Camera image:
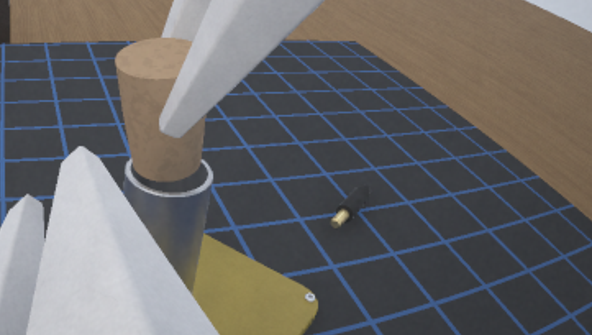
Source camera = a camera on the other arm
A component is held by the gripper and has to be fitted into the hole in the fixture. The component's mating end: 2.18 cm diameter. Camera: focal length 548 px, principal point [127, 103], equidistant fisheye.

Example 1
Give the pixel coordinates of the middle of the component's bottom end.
[166, 160]
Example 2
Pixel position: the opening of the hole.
[169, 170]
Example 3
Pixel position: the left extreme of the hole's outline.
[130, 165]
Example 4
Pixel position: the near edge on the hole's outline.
[167, 192]
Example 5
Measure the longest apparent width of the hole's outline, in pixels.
78
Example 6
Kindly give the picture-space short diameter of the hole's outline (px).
42
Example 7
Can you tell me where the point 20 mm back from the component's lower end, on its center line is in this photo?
[163, 97]
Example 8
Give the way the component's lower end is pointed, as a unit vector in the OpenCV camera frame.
[0.08, 0.86, 0.51]
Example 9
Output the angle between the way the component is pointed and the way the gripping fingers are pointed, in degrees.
32
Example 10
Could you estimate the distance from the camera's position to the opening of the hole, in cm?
15.9 cm
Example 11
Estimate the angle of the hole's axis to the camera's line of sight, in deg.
57
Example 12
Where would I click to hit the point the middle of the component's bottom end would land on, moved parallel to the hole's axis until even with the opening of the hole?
[164, 177]
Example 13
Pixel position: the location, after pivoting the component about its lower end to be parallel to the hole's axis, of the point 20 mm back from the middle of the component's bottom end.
[173, 95]
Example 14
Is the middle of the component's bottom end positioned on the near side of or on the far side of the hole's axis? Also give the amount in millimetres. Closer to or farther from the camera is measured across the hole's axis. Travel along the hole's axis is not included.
4 mm to the near side
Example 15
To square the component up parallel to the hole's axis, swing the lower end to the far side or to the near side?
near side
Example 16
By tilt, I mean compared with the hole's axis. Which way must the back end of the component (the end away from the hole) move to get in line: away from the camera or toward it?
Away from the camera
